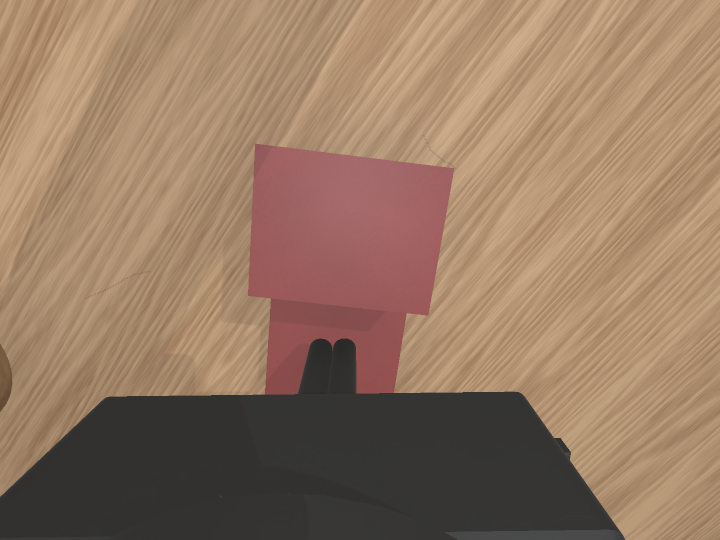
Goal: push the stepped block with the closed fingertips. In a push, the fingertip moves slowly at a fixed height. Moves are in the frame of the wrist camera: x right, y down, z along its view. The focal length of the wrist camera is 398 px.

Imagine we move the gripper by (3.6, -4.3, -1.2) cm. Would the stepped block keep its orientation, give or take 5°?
No

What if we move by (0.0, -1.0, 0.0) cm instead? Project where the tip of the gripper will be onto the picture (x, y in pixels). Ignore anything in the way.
(333, 333)

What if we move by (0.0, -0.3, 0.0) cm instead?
(333, 351)

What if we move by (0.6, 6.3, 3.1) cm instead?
(350, 477)

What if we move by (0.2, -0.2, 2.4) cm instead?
(342, 342)
